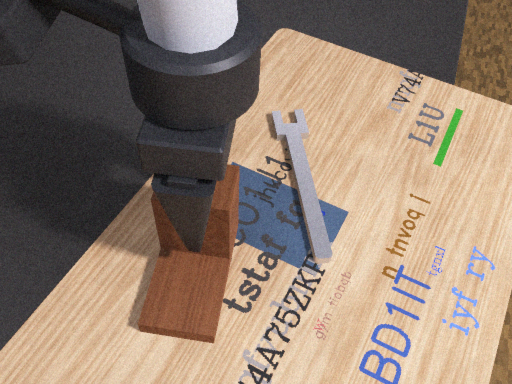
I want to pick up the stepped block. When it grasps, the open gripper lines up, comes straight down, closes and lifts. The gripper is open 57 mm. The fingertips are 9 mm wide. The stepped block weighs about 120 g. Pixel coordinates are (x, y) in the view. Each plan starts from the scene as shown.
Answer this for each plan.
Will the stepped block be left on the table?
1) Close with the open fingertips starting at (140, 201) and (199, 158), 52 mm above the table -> Yes.
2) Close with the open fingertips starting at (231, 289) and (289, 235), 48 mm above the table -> Yes.
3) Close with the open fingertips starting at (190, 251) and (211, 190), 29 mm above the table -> No.
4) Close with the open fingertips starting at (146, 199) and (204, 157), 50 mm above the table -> Yes.
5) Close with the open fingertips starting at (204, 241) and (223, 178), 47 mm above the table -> No.
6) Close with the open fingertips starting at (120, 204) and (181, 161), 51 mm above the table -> Yes.
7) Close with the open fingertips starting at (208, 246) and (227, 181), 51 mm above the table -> No.
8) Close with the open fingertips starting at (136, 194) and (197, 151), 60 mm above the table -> Yes.
